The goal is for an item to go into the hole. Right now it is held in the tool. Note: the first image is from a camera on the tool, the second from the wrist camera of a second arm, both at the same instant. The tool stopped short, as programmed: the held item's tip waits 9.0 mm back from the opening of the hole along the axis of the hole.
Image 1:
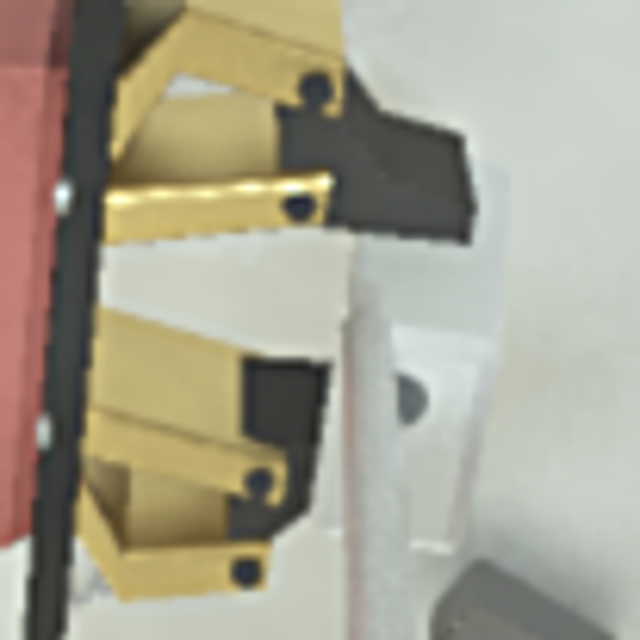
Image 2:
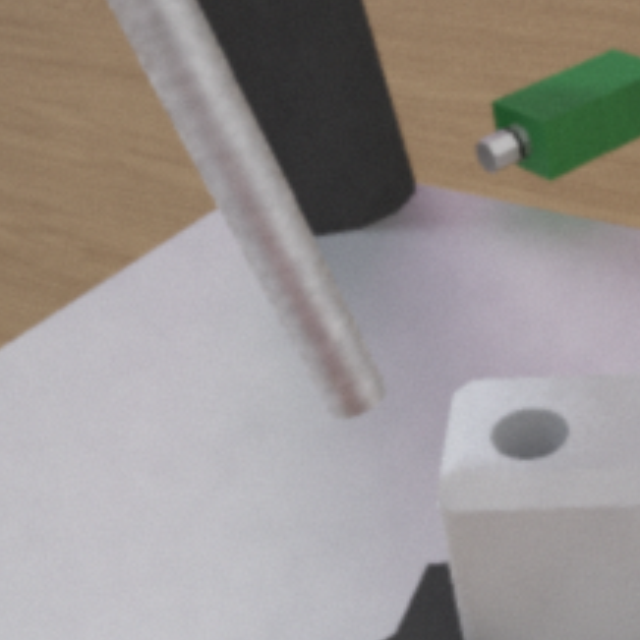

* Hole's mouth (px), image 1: [396, 399]
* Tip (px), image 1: [366, 327]
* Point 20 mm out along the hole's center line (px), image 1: [385, 495]
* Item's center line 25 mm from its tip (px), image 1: [369, 399]
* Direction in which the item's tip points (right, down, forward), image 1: [-0.02, -0.31, 0.95]
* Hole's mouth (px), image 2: [529, 433]
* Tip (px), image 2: [357, 398]
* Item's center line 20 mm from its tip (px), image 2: [256, 202]
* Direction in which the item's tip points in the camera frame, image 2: [0.31, 0.81, 0.50]
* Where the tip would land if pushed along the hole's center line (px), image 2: [374, 474]
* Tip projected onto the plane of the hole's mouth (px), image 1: [371, 288]
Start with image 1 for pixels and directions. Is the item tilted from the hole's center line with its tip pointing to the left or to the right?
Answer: Left
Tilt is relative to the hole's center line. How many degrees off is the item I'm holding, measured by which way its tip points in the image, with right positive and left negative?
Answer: -3°
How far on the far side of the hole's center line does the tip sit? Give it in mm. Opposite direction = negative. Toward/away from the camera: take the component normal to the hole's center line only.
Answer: -14.3
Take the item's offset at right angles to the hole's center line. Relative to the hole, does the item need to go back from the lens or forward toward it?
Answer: Back from the lens, 14.3 mm.
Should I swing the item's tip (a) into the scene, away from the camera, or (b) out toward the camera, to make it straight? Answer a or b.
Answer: b
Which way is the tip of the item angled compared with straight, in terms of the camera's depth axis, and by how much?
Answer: Away from the camera, 14°
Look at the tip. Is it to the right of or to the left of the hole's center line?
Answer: Left
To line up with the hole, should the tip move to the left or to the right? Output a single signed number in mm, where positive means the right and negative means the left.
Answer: 4.4
